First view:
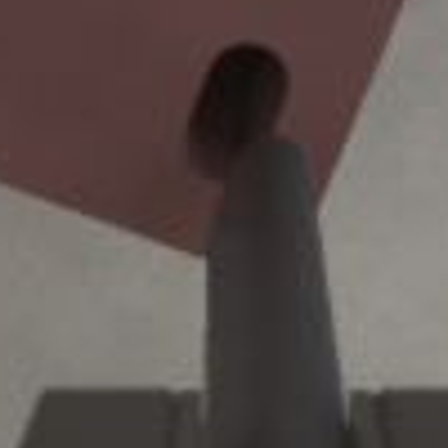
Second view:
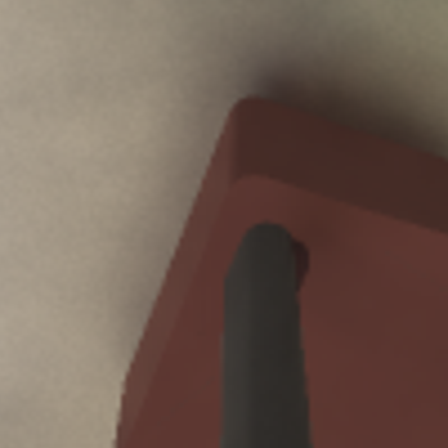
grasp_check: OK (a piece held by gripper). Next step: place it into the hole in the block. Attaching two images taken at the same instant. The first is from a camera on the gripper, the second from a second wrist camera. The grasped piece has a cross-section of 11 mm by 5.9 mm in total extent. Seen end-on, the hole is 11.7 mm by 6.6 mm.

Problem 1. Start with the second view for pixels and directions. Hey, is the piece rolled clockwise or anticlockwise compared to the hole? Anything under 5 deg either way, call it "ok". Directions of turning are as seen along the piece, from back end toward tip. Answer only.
ok

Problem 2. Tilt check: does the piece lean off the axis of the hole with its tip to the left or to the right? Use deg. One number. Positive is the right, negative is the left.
0

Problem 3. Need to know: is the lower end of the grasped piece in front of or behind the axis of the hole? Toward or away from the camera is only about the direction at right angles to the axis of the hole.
In front

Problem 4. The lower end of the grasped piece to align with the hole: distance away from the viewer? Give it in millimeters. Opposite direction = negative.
+5.2
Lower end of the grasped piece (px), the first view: (259, 201)
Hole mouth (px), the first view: (235, 113)
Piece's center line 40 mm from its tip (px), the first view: (270, 406)
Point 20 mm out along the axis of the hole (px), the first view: (237, 186)
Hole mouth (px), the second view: (274, 279)
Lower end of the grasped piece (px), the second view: (258, 264)
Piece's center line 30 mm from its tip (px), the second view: (263, 404)
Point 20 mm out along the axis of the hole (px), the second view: (279, 362)
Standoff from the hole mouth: 6.6 mm
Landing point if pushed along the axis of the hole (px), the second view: (258, 240)
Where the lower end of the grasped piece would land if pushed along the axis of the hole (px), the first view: (257, 177)
